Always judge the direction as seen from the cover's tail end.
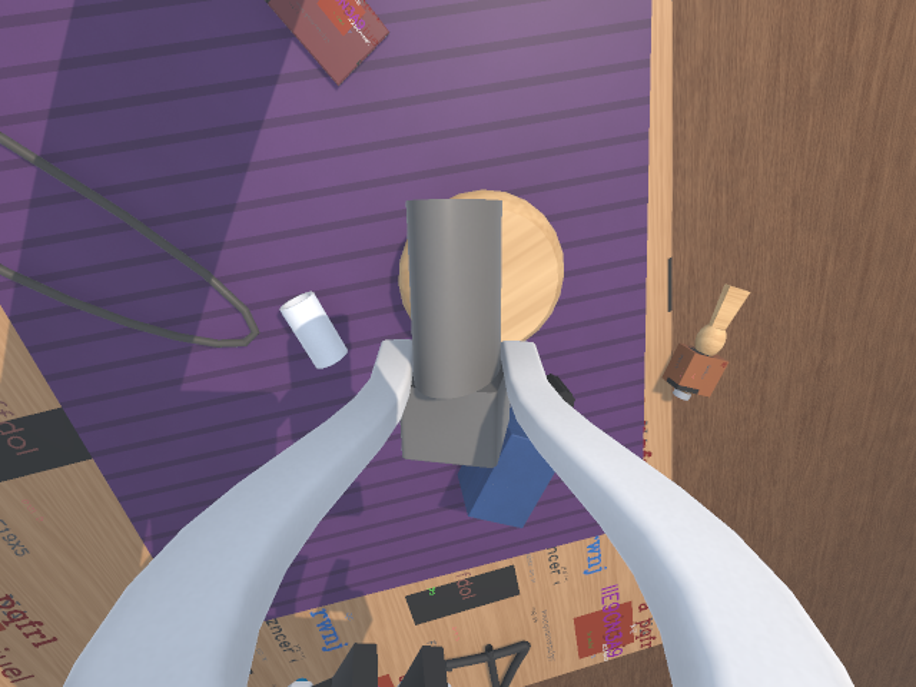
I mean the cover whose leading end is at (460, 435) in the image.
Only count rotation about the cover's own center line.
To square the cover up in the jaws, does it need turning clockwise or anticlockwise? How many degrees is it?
13.0° anticlockwise
